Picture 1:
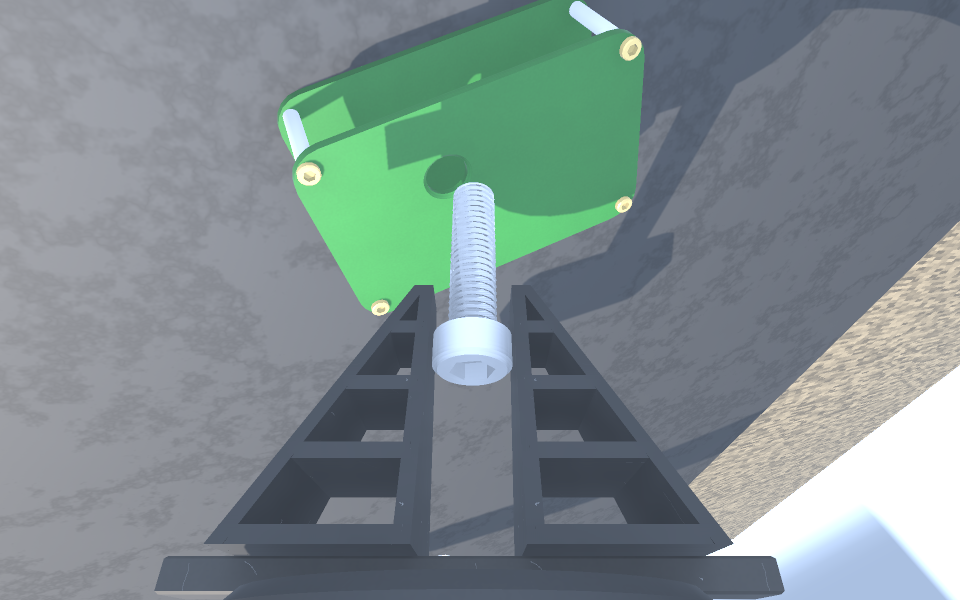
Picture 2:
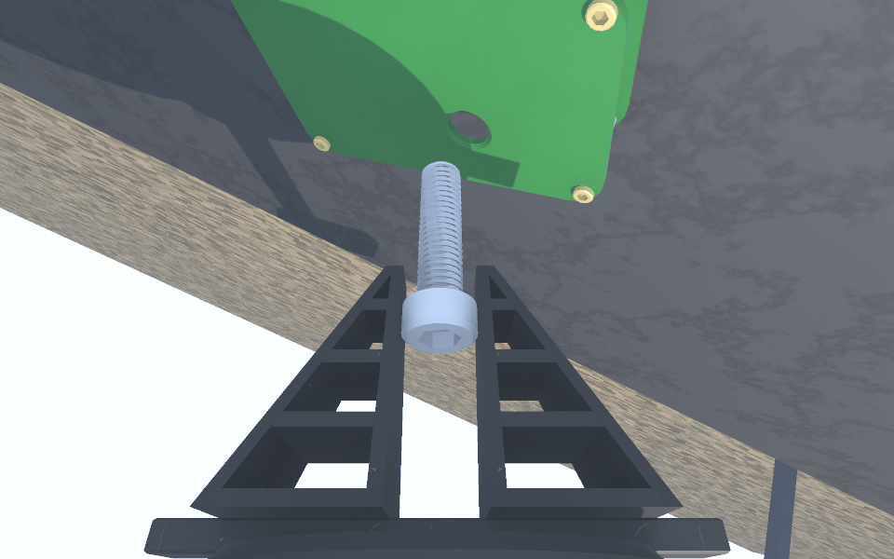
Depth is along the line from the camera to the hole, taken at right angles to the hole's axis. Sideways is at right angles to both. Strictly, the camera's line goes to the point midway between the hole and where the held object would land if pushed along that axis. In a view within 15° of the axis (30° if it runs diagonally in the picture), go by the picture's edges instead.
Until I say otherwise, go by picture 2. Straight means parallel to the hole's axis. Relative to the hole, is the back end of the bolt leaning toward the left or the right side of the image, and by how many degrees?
Toward the right side, 18 degrees
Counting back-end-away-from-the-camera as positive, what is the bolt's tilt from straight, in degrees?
-15 degrees
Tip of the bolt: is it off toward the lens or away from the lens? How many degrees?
Away from the lens, 15°
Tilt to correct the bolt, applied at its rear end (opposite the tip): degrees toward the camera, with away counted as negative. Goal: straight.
-15°
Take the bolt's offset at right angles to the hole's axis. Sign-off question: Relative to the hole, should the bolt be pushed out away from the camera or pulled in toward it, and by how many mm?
In toward the camera, 3.8 mm
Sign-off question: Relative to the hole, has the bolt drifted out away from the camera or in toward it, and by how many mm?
Out away from the camera, 3.8 mm
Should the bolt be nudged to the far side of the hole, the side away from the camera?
No
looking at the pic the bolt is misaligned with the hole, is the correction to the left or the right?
to the right
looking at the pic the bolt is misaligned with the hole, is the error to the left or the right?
to the left
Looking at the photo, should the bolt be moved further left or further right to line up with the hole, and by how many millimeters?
Further right, 1.3 mm
